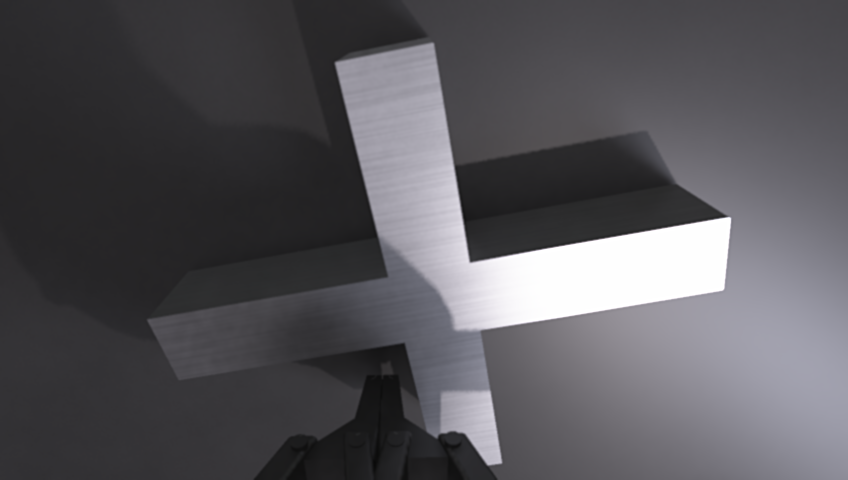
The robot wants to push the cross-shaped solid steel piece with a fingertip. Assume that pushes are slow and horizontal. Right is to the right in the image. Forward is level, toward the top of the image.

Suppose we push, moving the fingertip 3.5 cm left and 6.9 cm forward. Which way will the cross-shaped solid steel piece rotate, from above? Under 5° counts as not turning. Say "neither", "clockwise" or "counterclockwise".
clockwise

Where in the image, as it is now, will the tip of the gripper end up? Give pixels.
[242, 207]

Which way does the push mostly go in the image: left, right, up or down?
up
